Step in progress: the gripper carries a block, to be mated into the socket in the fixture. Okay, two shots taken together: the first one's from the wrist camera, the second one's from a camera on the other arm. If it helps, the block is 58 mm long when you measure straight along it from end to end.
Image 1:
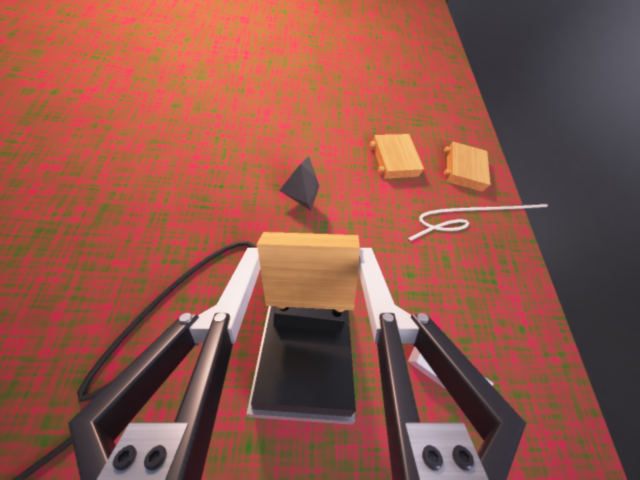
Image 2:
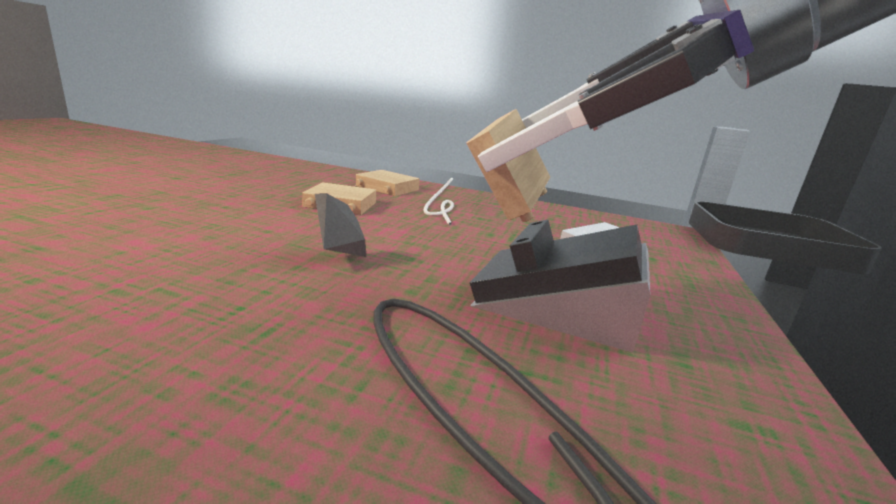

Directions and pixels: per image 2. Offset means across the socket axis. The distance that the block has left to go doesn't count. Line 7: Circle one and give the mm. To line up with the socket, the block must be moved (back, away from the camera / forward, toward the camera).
Back, away from the camera, 4 mm

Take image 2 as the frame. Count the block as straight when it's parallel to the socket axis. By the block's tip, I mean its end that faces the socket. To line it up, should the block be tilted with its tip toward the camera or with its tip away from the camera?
Tilt it 6.1° with its tip toward the camera.

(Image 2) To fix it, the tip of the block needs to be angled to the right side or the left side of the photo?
It needs to be angled to the left side.

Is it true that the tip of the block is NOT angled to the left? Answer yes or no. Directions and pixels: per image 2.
yes

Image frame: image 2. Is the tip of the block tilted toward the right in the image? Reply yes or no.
yes

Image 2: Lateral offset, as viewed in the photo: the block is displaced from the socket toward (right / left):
Right

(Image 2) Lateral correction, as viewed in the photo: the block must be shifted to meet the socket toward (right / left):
Left
